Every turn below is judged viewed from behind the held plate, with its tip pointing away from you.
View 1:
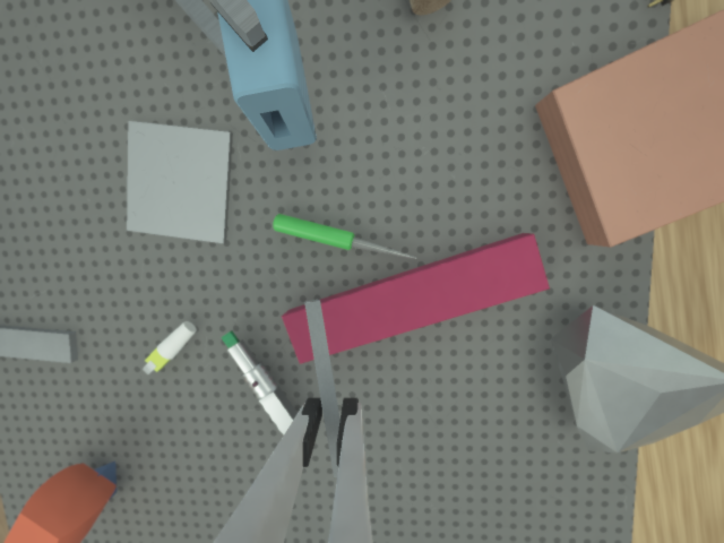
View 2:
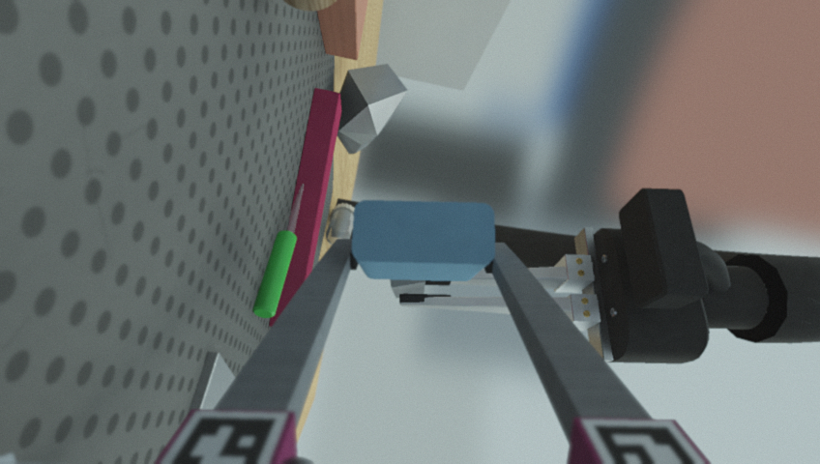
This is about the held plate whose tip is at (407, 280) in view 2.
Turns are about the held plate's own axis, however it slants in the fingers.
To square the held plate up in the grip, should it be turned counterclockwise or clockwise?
Counterclockwise
